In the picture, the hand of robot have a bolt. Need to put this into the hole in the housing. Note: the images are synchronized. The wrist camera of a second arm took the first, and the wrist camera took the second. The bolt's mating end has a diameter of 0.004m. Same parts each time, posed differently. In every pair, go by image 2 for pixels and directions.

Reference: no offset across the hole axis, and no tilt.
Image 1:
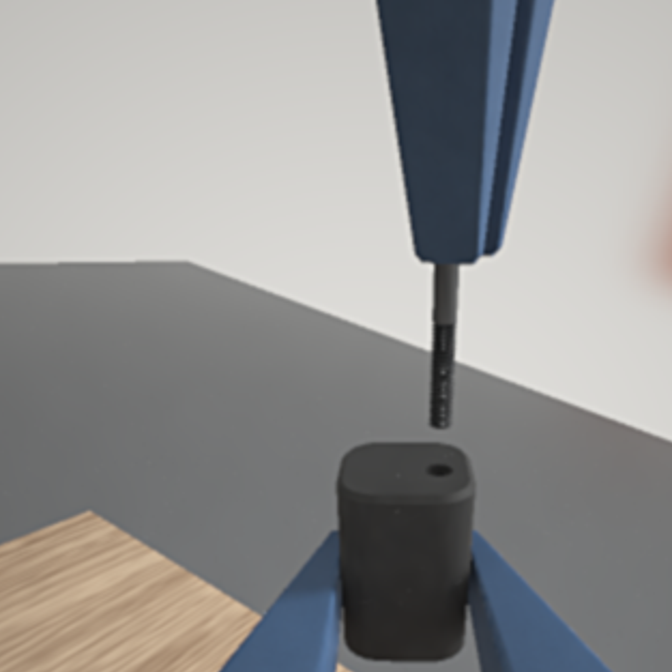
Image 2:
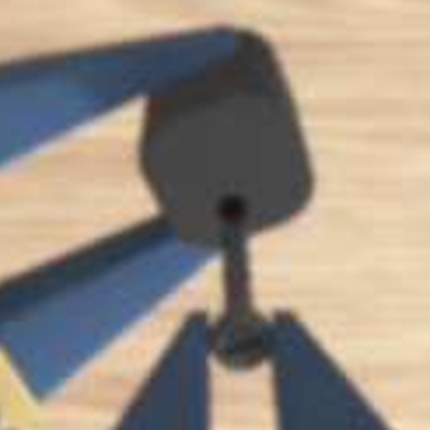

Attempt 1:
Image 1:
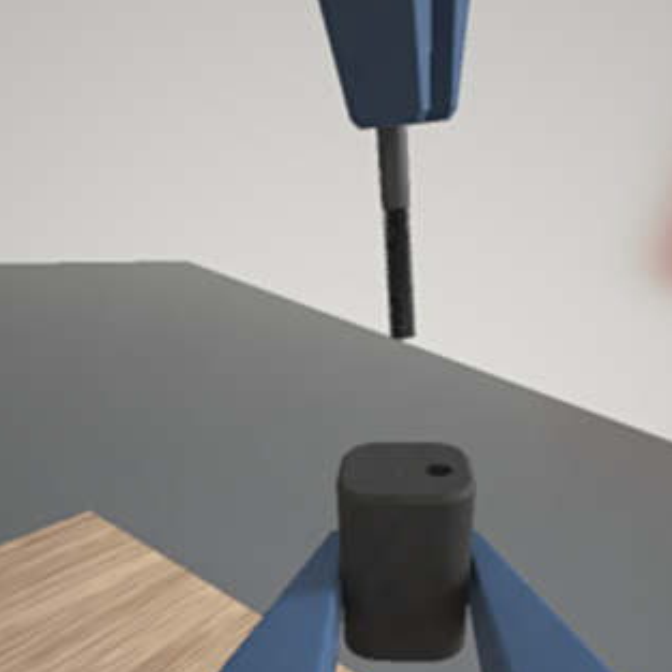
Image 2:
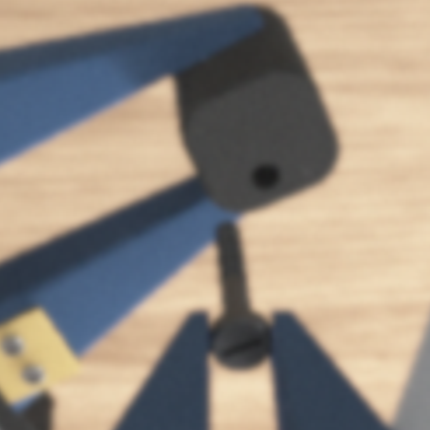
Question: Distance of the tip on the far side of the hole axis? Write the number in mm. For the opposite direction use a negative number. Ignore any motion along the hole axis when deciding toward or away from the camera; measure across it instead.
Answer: -5
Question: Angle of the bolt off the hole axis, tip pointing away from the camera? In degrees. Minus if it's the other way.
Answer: 3
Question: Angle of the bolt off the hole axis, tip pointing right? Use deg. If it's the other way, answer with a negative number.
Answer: 2
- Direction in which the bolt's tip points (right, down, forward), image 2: [-0.01, -0.49, 0.87]

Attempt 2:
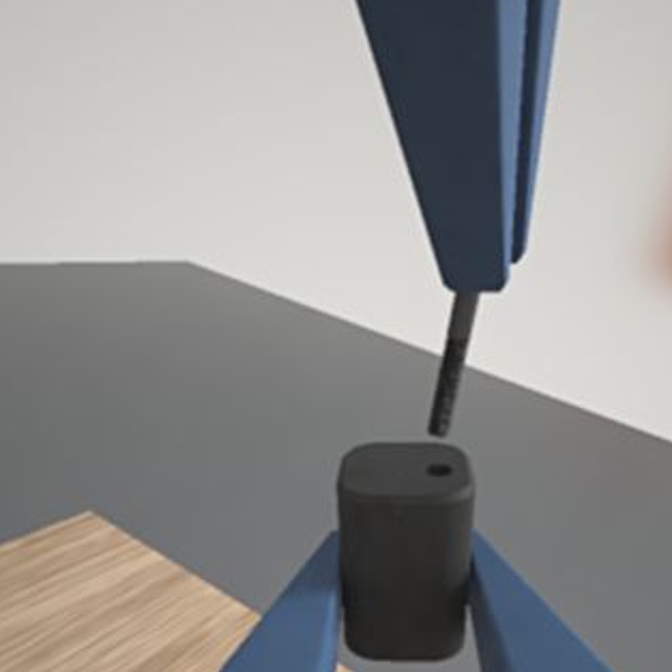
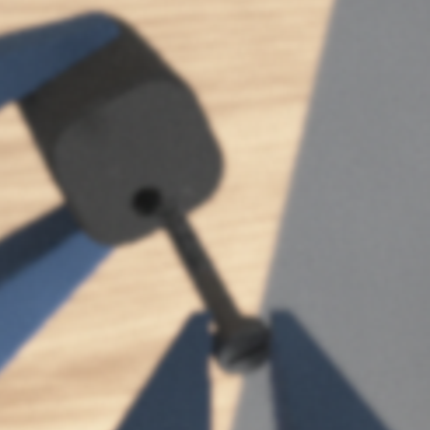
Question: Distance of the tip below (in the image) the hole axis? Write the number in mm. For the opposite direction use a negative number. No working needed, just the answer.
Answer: -1
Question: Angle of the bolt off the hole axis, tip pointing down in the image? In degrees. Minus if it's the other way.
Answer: -9
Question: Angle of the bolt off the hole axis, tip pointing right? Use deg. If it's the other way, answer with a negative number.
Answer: -1
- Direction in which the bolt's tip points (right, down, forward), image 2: [-0.30, -0.61, 0.73]
